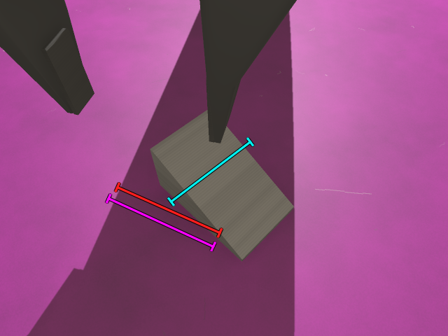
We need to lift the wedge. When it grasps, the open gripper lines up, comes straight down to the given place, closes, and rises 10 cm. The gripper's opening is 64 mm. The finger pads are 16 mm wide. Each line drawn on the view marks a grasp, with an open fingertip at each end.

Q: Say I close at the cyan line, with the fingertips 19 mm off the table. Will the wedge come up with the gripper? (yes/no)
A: yes
